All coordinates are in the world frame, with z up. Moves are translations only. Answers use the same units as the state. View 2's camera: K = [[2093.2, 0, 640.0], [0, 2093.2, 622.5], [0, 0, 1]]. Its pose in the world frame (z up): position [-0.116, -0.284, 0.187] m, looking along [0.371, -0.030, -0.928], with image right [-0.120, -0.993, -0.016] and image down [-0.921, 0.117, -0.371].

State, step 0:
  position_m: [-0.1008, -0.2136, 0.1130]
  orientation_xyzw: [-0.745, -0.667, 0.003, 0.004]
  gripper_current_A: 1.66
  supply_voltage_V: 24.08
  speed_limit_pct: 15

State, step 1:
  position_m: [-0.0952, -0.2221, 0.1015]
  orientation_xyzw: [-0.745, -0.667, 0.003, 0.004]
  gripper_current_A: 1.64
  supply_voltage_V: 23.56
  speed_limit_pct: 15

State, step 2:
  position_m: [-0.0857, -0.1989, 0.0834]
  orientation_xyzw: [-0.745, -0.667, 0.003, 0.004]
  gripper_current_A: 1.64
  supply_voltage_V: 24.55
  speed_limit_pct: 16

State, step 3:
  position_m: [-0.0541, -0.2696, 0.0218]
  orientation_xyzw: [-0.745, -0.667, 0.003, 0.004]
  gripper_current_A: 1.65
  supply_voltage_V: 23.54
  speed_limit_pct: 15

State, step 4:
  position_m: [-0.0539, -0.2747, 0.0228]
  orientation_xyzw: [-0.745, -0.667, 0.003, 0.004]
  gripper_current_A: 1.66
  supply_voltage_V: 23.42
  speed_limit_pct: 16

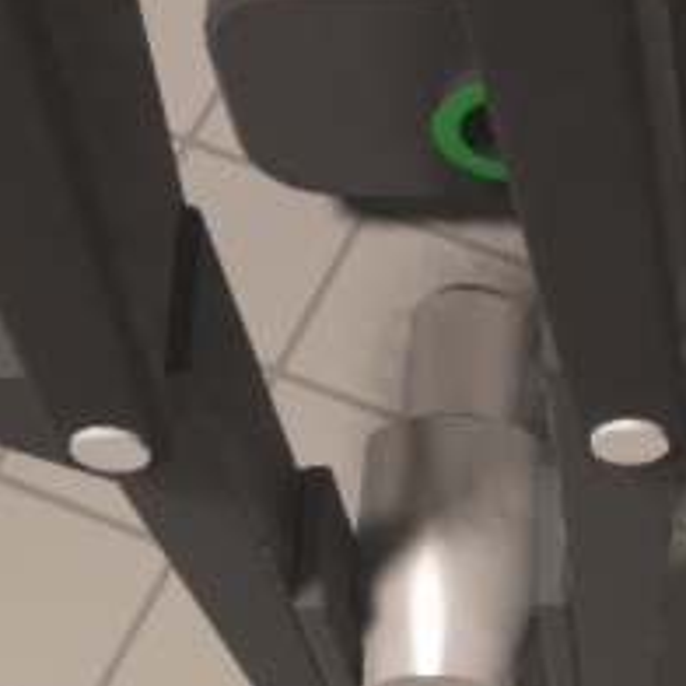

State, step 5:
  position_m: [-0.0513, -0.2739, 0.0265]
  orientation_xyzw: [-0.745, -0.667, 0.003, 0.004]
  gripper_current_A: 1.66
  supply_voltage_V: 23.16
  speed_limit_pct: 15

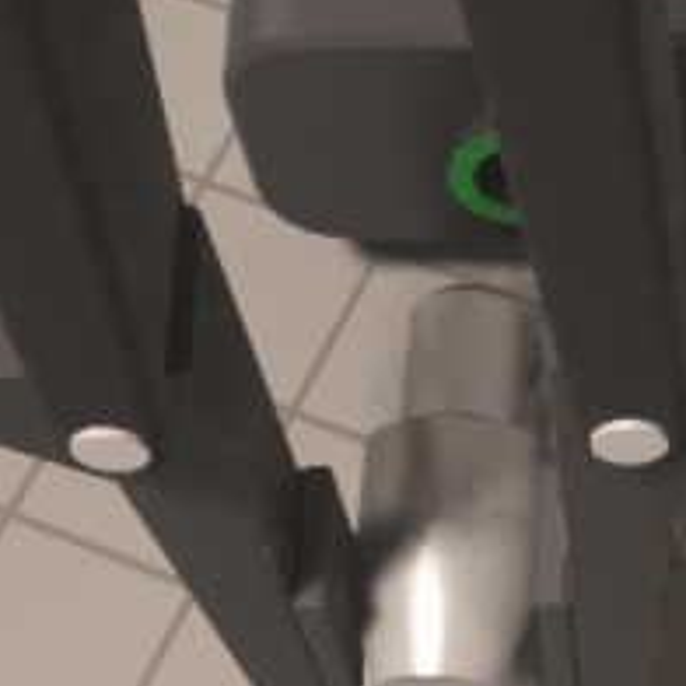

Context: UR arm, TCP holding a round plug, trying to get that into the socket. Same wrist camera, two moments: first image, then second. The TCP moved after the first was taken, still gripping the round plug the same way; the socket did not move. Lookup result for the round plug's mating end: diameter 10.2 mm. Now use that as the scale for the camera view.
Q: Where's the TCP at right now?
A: [-0.0513, -0.2739, 0.0265]
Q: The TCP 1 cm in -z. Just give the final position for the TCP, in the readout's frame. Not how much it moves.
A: [-0.0513, -0.2739, 0.0165]
